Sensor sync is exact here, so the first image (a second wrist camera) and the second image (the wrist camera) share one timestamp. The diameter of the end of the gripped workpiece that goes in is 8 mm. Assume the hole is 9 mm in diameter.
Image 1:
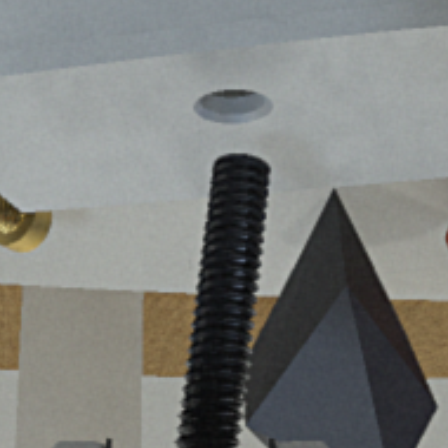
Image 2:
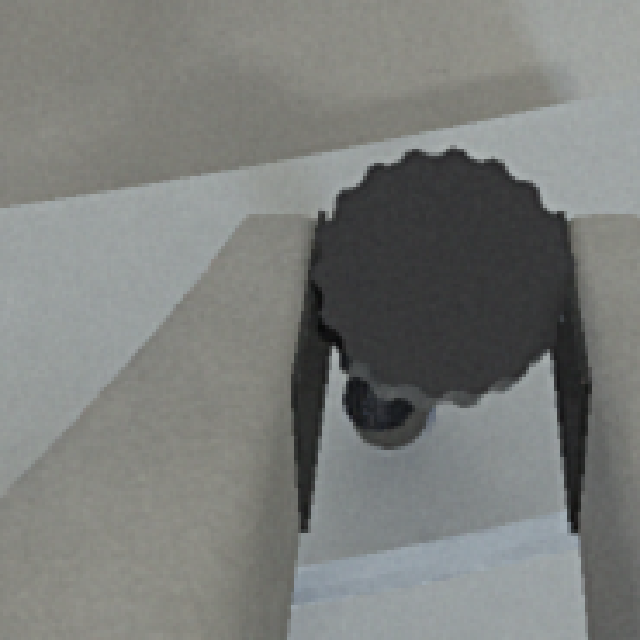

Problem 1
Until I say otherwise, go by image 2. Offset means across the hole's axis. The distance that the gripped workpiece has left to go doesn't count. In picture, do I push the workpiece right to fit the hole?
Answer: Yes
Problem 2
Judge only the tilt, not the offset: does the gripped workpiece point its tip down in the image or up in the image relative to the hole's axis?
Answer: Up
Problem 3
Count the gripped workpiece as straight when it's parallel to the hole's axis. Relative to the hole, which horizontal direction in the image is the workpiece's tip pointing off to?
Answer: Left
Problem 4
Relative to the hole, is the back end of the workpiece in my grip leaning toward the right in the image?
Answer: Yes
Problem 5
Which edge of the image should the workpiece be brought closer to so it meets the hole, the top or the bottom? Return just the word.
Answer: top
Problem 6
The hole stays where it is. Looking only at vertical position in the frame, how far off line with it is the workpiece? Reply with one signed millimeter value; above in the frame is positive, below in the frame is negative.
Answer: -0.9 mm
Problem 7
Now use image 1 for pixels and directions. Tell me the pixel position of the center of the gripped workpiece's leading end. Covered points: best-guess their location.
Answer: (242, 165)
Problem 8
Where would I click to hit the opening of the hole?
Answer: (233, 107)
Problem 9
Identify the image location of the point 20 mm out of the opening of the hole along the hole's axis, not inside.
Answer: (236, 248)
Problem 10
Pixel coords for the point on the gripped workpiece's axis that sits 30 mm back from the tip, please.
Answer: (214, 388)
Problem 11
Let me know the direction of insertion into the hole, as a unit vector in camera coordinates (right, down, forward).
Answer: [0.01, -0.93, 0.37]
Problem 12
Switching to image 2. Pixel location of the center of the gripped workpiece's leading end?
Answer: (377, 399)
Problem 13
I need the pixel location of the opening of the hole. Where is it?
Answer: (389, 411)
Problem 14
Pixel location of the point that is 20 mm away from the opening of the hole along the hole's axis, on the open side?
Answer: (383, 363)
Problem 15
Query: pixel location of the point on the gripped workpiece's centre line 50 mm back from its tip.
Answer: (437, 285)
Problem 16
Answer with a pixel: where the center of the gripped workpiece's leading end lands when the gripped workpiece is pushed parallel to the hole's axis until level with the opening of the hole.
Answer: (381, 418)
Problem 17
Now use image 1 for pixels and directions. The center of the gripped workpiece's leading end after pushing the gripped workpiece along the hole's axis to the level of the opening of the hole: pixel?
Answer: (240, 104)
